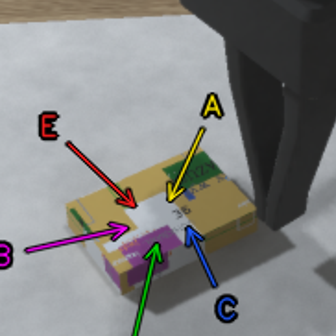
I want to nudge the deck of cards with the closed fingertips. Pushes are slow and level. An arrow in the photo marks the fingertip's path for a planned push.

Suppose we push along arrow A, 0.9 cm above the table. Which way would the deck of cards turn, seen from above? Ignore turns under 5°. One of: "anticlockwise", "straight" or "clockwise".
clockwise
